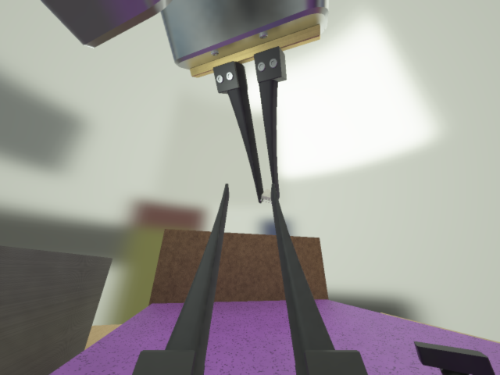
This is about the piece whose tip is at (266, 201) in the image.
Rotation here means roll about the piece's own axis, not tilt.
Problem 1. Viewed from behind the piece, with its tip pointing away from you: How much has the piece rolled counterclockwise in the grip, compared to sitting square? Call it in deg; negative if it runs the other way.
14

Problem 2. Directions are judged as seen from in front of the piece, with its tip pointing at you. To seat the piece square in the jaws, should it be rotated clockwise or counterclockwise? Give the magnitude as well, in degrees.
Counterclockwise, 14°
